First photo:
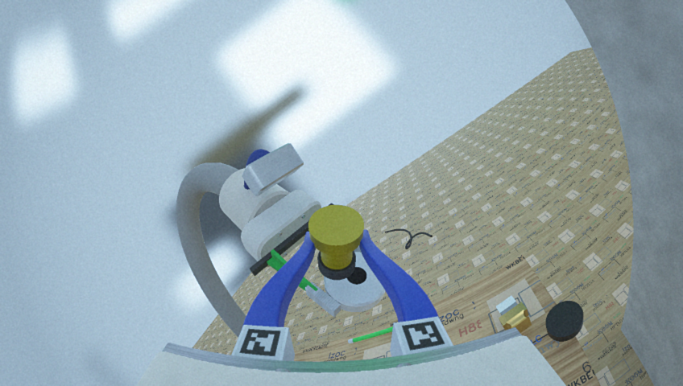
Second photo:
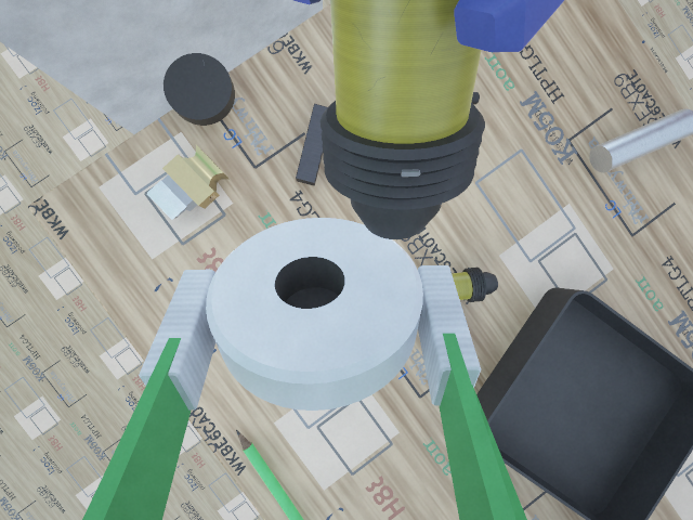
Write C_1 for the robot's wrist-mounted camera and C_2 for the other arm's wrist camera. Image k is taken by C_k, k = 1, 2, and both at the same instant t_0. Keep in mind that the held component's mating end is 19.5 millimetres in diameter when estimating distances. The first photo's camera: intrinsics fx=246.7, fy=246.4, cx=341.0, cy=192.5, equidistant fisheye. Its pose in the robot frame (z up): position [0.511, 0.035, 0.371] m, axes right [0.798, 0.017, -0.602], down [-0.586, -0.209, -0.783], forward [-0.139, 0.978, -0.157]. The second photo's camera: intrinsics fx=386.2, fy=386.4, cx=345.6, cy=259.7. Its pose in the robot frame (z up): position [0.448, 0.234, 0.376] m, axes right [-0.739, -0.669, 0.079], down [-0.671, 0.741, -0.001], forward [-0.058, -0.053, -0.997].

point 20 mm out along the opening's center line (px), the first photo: (357, 264)
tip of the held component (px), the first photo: (336, 273)
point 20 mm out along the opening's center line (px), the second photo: (303, 226)
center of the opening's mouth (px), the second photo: (309, 281)
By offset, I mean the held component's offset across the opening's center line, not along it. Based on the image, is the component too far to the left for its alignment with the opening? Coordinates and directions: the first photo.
Yes
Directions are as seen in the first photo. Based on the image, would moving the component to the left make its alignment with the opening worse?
Yes
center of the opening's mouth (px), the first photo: (356, 275)
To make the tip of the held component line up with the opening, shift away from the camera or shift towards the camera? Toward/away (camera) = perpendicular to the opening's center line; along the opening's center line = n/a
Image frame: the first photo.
away
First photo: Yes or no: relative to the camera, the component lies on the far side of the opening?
No
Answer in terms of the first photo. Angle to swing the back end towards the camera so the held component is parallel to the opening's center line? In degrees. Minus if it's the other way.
1.1
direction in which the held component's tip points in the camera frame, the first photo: [-0.01, 0.77, 0.64]
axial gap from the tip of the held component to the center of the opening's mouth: 26.3 mm
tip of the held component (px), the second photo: (394, 219)
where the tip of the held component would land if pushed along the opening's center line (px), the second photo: (387, 295)
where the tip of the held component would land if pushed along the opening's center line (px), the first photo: (337, 287)
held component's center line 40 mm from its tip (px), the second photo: (407, 14)
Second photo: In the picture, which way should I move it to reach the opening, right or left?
left
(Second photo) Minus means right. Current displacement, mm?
-21.4 mm
